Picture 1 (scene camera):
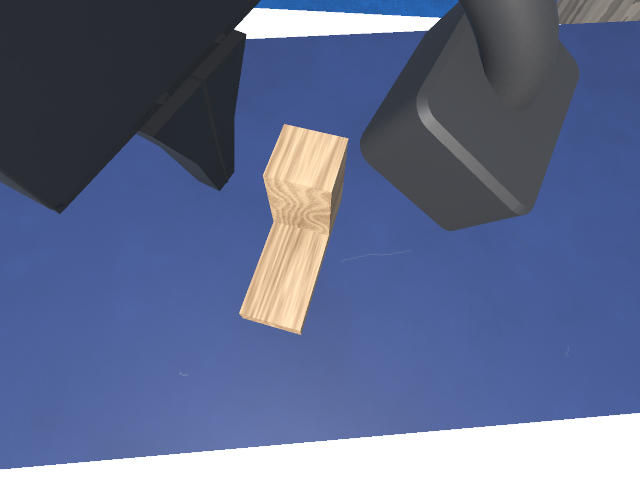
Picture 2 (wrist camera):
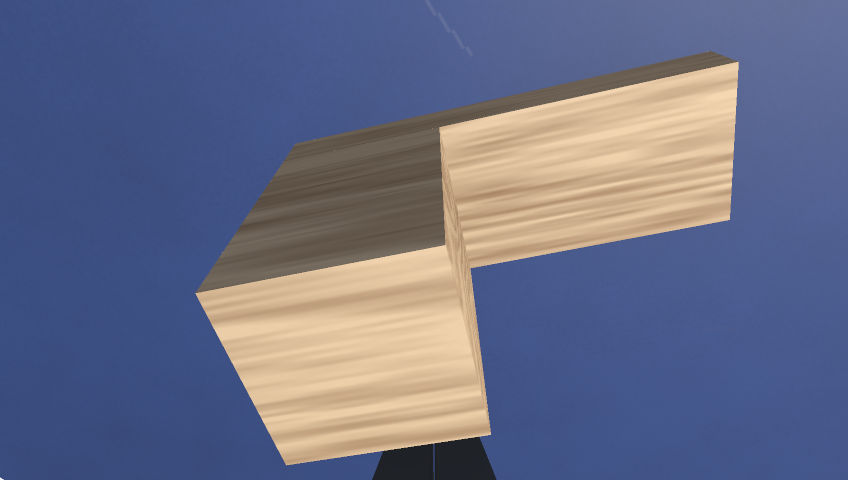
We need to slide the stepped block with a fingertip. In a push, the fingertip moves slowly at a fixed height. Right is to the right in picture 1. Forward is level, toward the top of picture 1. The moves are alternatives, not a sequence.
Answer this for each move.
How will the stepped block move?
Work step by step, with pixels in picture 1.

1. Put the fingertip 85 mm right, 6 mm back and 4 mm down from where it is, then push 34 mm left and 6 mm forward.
Center of mass: [302, 211]
Path: [371, 191] to [310, 181]
Looking along the push, its line passes 25 mm right of the center of mass.
Pushing on the right turns it counterclockwise.
Answer: It slides, and turns counterclockwise by about 35° (seen from above).

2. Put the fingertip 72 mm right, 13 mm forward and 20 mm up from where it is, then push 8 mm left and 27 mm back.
Center of mass: [302, 211]
Path: [349, 135] to [336, 179]
Looking along the push, its line passes 13 mm left of the center of mass.
Pushing on the left turns it clockwise.
Answer: It slides, and turns clockwise by about 15° (seen from above).
